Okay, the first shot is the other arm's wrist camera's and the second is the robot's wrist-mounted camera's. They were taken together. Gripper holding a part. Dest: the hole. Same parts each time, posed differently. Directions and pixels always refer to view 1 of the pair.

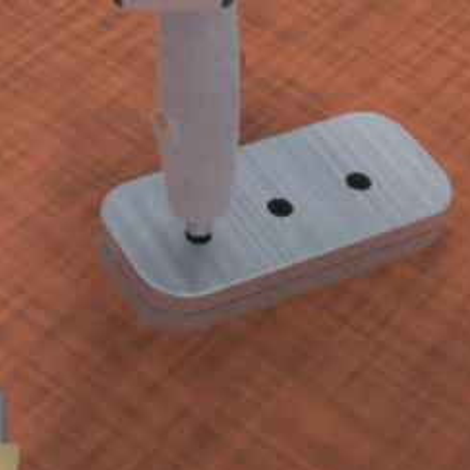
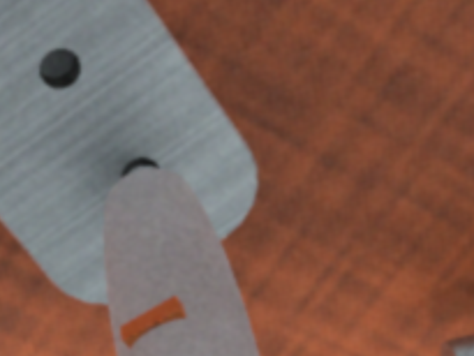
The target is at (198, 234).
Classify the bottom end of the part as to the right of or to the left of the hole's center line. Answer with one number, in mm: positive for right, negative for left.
0.0
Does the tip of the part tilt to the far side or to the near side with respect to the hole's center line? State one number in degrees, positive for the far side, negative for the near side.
-4
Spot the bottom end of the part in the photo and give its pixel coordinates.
(199, 228)

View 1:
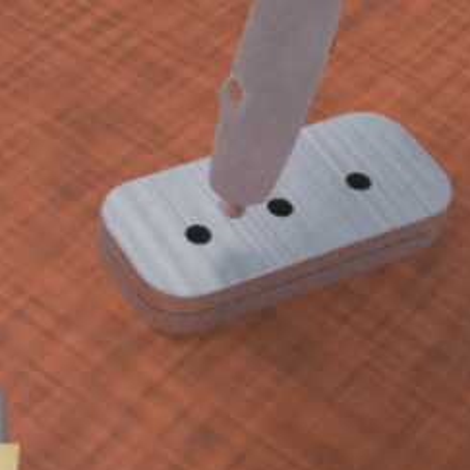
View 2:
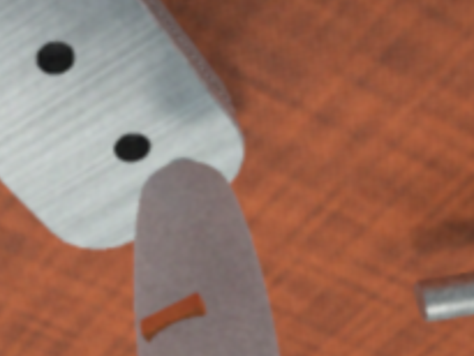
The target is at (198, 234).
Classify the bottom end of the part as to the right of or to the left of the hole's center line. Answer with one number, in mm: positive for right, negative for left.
4.6
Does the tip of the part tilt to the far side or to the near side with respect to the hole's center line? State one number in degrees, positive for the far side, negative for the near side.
-5
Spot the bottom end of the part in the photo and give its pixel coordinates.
(231, 209)

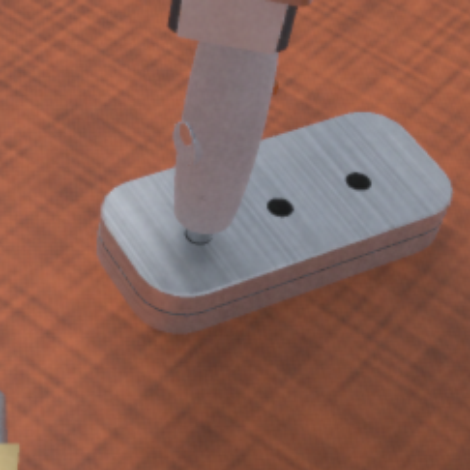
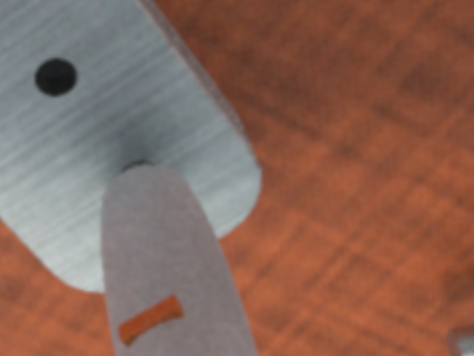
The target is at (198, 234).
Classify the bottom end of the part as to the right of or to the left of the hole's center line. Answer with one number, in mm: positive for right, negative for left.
0.1
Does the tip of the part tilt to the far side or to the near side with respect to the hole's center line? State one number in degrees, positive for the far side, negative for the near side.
0
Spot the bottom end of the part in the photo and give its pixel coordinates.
(199, 234)
